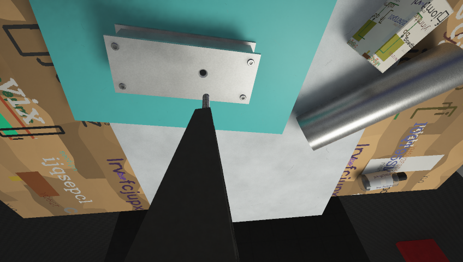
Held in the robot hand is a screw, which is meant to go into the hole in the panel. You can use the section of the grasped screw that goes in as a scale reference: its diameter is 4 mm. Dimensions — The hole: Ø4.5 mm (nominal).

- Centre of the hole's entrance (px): (202, 73)
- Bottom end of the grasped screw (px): (206, 96)
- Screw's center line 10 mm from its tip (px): (205, 106)
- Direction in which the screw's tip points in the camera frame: [-0.07, -0.63, 0.77]
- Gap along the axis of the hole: 0.0275 m
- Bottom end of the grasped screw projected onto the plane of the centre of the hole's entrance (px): (206, 73)
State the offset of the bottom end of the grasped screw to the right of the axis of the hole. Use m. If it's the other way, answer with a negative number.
+0.0023
